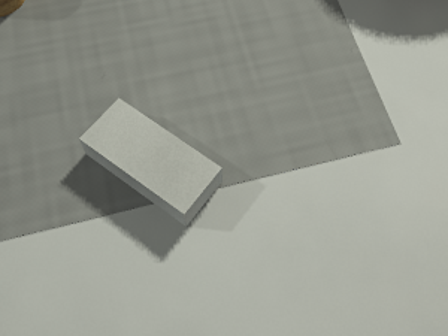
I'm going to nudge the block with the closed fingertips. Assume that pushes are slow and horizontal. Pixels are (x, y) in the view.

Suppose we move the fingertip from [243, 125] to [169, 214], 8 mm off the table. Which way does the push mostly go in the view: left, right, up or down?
down

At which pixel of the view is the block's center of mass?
[151, 160]

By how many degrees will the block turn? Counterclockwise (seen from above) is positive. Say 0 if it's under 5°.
-52
